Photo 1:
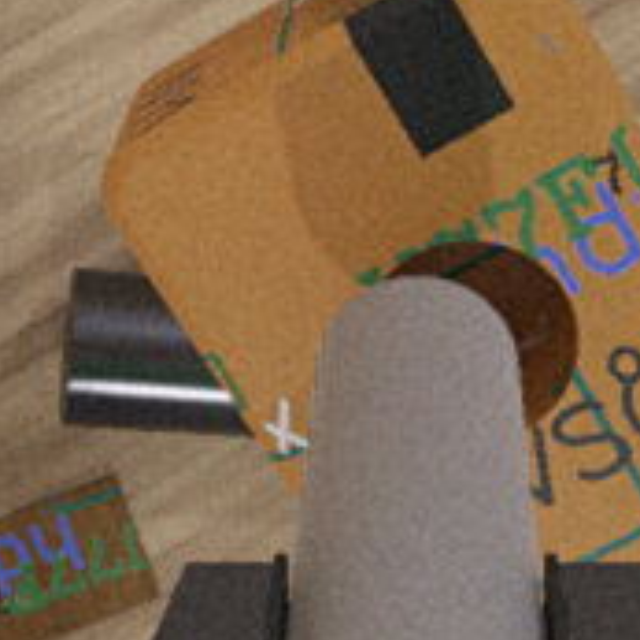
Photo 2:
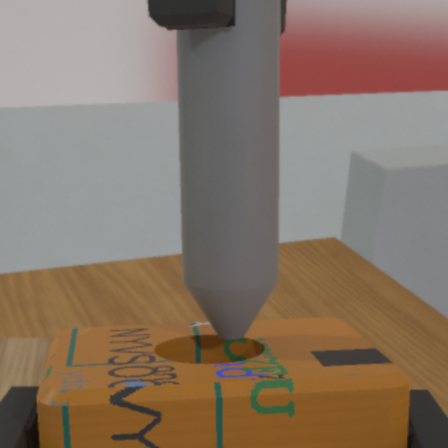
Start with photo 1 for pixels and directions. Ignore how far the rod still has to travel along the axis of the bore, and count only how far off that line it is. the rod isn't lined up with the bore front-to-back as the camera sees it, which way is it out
forward, toward the camera

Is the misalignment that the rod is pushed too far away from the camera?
No

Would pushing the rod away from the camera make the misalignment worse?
No

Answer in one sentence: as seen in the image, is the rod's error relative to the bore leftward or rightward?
Its error is leftward.

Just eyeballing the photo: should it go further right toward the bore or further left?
It should go further right.

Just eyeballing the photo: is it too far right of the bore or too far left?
It's too far left.
